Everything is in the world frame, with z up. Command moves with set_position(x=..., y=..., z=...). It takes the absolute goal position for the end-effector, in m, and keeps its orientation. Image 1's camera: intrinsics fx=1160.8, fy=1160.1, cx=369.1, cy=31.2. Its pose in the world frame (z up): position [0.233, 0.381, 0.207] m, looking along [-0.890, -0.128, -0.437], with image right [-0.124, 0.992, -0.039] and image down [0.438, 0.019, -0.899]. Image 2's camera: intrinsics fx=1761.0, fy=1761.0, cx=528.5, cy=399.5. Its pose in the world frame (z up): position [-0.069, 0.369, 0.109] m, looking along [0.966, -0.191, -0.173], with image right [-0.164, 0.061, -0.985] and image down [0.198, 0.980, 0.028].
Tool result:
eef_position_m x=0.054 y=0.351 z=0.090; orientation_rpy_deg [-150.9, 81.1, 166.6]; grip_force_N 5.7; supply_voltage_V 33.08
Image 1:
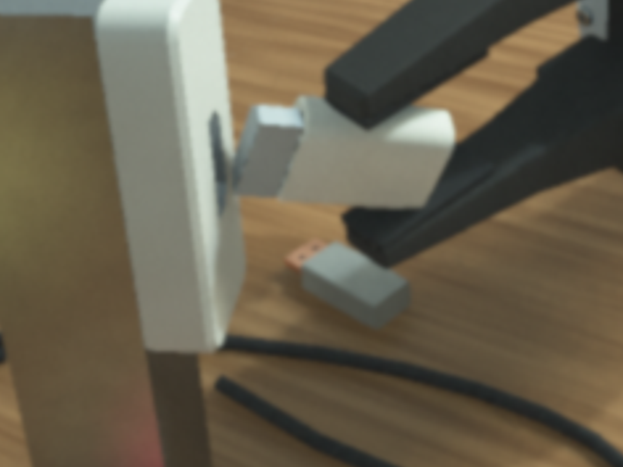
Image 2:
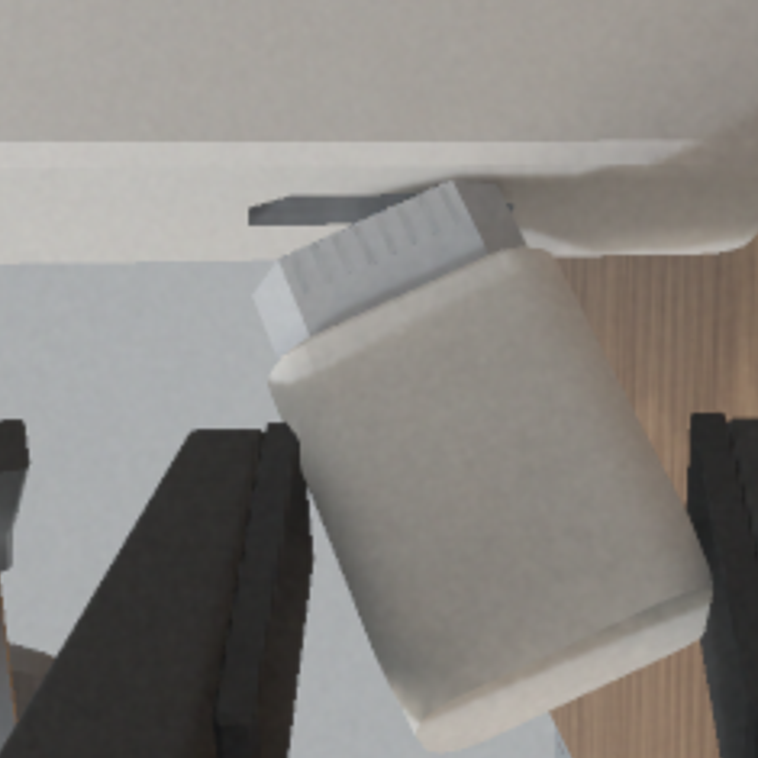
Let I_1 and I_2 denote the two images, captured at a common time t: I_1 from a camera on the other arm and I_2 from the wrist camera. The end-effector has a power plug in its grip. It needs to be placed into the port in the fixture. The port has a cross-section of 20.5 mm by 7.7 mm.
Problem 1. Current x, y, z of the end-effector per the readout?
x=0.054 y=0.351 z=0.090
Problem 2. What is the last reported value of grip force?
5.7 N
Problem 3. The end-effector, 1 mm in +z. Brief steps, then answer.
Now at x=0.054 y=0.351 z=0.090
Move by x=0.000 y=0.000 z=0.001
x: 0.054 + 0.000 = 0.054
y: 0.351 + 0.000 = 0.351
z: 0.090 + 0.001 = 0.091
Answer: set_position(x=0.054, y=0.351, z=0.091)
